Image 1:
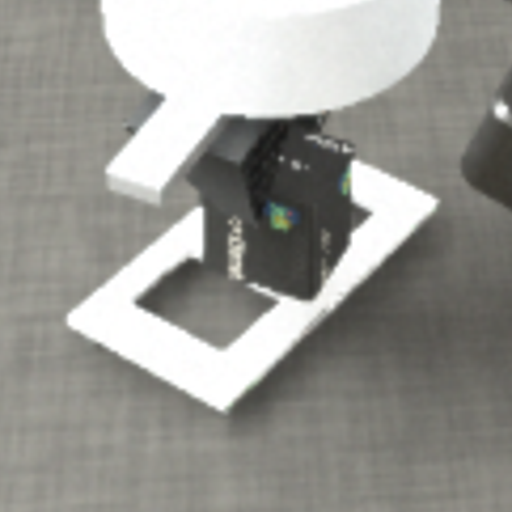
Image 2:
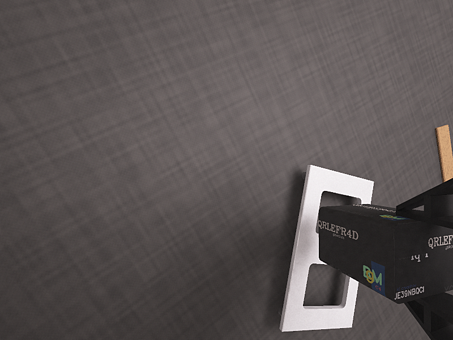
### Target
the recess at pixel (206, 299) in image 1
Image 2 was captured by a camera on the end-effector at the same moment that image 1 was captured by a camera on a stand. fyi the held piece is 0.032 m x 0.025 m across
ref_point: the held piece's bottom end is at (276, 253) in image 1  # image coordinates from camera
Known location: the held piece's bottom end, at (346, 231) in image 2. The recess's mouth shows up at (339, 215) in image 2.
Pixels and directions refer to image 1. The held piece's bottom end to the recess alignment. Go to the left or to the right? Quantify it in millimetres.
Left, 18.4 mm
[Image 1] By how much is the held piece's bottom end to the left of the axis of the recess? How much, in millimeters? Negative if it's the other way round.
-18.4
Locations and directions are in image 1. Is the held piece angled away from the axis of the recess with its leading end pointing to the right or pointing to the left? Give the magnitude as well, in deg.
Left, 2°
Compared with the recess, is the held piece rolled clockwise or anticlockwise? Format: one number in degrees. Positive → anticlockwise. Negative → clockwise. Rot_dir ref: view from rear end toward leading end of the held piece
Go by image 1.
12
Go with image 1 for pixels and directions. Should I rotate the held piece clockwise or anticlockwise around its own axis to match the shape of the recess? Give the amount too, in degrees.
Clockwise, 12°
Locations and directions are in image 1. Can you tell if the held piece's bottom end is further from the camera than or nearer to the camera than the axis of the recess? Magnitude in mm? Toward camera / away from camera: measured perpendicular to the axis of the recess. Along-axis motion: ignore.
Nearer, 8.5 mm
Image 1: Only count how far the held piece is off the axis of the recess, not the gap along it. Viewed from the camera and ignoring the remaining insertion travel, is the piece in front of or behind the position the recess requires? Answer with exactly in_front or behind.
in_front
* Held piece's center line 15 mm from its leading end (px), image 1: (276, 209)
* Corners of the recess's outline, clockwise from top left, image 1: (125, 301), (190, 246), (286, 296), (223, 355)
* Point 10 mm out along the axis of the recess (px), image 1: (205, 270)
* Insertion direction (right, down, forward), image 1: [-0.03, 0.87, 0.49]
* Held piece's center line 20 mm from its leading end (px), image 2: (389, 245)
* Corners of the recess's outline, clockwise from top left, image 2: (322, 189), (362, 198), (355, 239), (314, 233)
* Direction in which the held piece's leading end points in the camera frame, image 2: [-0.30, 0.01, 0.96]
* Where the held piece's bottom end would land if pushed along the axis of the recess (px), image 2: (312, 220)
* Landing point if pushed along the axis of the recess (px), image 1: (277, 317)
